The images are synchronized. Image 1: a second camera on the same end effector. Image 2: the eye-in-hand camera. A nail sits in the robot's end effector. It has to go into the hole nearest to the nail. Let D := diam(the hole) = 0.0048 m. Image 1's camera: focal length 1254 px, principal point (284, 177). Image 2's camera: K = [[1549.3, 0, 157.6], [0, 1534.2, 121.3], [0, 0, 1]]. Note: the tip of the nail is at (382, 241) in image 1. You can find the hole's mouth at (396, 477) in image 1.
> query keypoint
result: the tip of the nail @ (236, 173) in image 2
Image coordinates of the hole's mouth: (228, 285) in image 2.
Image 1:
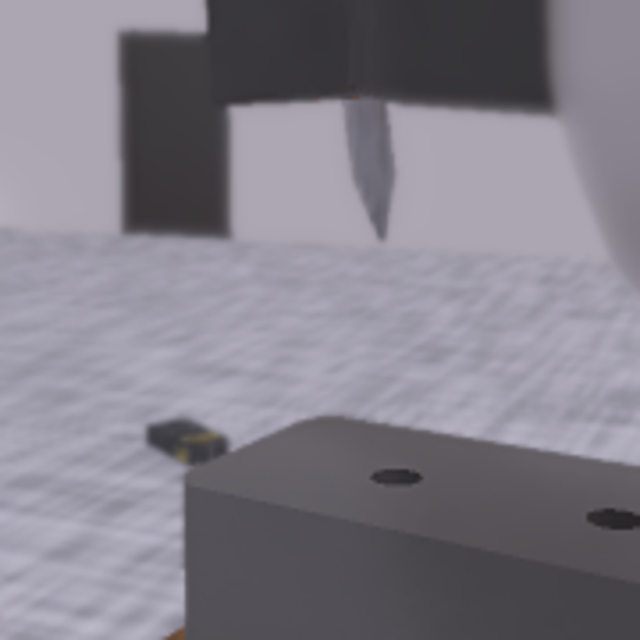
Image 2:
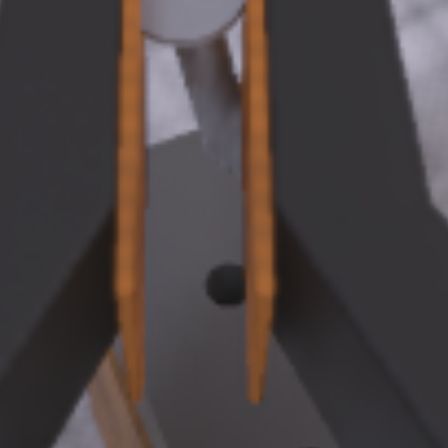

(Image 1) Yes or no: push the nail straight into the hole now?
No. Tilt the nail's tail end 6.9° to the right and 4.8° away from the viewer, pivoting on its lower end. Move the nail 1.2 mm to the right and 1.7 mm toward the viewer. Then guide it straight in.
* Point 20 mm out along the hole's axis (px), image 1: (395, 265)
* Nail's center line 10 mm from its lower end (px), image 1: (368, 136)
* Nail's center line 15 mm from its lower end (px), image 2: (214, 92)
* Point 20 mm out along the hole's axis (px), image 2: (233, 203)
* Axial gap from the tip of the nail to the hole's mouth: 22.0 mm
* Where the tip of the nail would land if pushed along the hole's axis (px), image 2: (230, 266)
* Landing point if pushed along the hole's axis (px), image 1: (383, 471)
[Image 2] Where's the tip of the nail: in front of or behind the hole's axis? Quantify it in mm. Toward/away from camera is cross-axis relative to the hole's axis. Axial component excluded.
2.1 mm behind
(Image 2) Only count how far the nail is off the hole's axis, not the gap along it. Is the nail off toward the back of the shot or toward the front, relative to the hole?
Toward the back
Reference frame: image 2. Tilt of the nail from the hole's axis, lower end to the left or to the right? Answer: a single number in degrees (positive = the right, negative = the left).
8.4
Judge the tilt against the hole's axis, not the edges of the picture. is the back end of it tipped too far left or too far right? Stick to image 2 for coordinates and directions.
left
